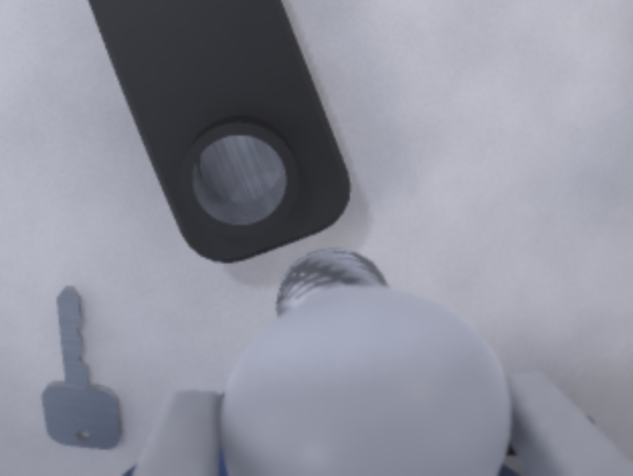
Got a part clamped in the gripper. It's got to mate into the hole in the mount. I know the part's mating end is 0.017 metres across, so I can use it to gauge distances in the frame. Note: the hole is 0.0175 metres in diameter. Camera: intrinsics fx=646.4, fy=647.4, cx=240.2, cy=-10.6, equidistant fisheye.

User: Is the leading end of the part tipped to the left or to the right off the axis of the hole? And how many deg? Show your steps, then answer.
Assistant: Leading end at (331, 297)
30 mm back along its center line: (358, 396)
If it were straight, that would be at (361, 402)
The difference has a component of 2.6 px to the left
At about 9.34 px/mm, that's 2.6 / 9.34 = 0.3 mm
Its rear end leans asin(0.3 / 30) = 1° that way, so its leading end points to the right
=> right, 1°
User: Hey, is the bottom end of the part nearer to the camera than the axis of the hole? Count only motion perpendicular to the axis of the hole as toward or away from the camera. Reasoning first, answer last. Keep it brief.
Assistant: Leading end at (331, 297), hole at (239, 180)
Gap along the axis ≈ 27.9 mm
Pushed straight in, it lands at (314, 239)
Its miss has a component of 68.1 px further from the camera
Scale that way ≈ 5.0 px/mm
Offset = 68.1 / 5.0 = 13.6 mm
=> no
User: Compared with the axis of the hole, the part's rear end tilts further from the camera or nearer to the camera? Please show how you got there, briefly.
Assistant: Leading end at (331, 297)
30 mm back along its center line: (358, 396)
If it were straight, that would be at (361, 402)
The difference has a component of 6.5 px nearer to the camera
At about 7.27 px/mm, that's 6.5 / 7.27 = 0.9 mm
Its rear end leans asin(0.9 / 30) = 2° that way, so its leading end points further from the camera
=> nearer
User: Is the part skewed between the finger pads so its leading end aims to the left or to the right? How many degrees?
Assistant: right, 1°
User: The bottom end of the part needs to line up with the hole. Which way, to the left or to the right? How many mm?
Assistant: left, 12.7 mm
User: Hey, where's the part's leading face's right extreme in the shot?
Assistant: (381, 289)
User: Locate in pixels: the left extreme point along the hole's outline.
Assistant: (193, 186)
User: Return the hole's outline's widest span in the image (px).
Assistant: 93 px
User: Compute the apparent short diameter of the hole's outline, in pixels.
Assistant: 89 px
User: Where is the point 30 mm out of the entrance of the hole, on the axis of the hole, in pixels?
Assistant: (234, 229)
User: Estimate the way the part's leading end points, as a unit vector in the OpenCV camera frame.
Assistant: [0.03, 0.09, 1.00]
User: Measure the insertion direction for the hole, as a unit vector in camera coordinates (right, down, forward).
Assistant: [0.02, 0.06, 1.00]
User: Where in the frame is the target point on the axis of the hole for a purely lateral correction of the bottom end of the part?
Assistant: (235, 224)
